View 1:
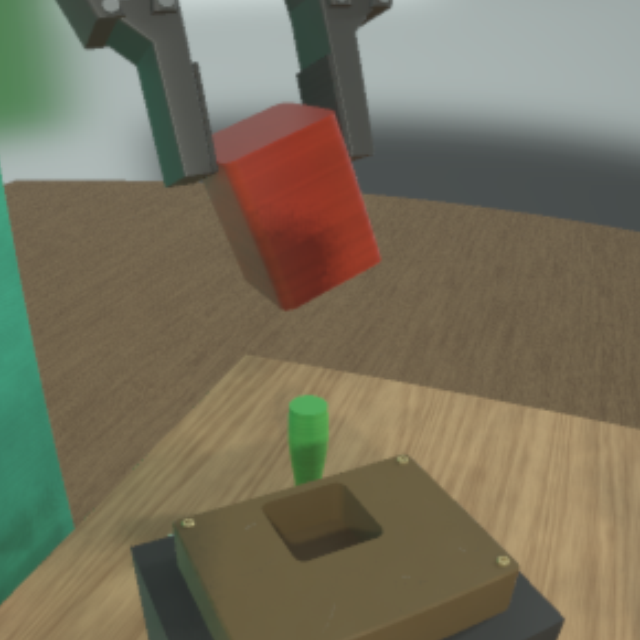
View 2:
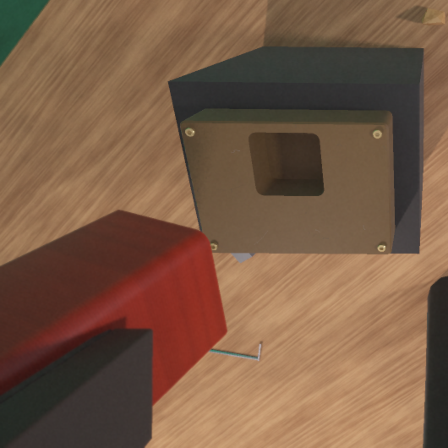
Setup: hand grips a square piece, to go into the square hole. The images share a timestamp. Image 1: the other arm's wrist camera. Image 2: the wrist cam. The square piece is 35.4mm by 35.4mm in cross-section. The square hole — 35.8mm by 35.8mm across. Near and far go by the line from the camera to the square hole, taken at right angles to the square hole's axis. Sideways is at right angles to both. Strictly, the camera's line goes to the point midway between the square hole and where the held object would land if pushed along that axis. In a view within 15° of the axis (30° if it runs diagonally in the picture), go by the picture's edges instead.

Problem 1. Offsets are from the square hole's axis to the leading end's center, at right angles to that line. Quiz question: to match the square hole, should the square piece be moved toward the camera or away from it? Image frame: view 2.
Away from it

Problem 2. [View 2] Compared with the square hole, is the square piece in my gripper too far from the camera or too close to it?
It's too close to the camera.

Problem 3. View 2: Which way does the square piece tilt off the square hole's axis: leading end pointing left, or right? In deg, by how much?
Right, 14.5°

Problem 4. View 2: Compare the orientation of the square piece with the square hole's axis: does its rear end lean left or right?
Left
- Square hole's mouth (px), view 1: [321, 519]
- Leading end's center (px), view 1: [310, 268]
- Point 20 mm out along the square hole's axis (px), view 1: [322, 476]
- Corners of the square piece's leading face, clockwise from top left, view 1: [241, 277], [330, 229], [386, 259], [286, 314]
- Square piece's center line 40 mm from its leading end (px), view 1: [266, 153]
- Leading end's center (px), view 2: [170, 273]
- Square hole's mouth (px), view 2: [287, 165]
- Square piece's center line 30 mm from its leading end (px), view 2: [41, 363]
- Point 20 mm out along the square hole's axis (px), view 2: [272, 183]
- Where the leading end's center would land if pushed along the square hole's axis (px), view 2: [285, 146]
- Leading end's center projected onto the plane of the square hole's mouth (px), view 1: [309, 502]
